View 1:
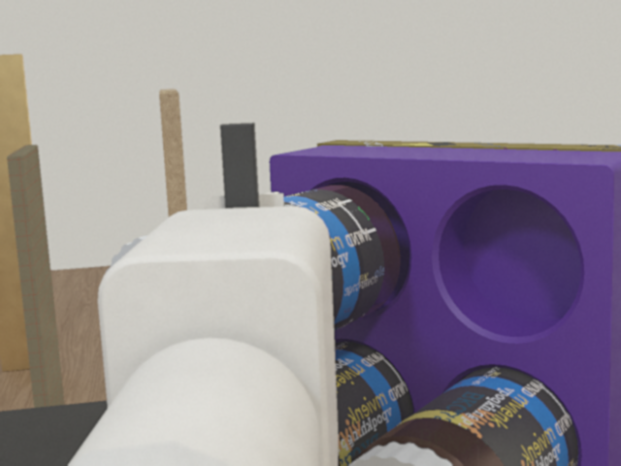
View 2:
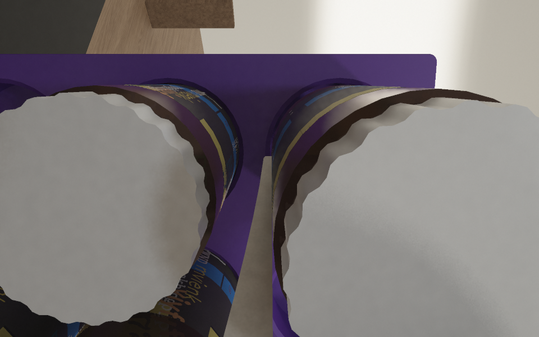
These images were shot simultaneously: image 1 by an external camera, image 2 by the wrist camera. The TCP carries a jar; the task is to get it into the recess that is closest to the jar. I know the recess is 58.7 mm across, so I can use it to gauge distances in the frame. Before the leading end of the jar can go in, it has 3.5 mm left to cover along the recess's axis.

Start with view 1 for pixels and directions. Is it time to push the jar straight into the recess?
Yes. It's lined up and straight, so guide it straight in.
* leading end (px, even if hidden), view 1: x=344, y=250
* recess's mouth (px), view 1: x=348, y=249
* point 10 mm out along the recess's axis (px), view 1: x=335, y=253
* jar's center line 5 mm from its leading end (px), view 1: x=337, y=253
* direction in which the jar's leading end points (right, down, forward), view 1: [0.58, -0.18, 0.80]
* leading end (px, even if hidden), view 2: x=338, y=154
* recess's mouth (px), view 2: x=337, y=152
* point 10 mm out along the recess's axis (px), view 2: x=341, y=156
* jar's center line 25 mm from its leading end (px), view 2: x=350, y=165
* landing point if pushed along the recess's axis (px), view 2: x=337, y=152
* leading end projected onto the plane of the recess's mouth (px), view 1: x=348, y=249
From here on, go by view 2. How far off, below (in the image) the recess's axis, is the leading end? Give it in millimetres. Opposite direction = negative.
0
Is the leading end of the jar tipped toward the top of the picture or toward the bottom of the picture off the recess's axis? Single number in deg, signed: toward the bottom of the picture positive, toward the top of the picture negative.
0
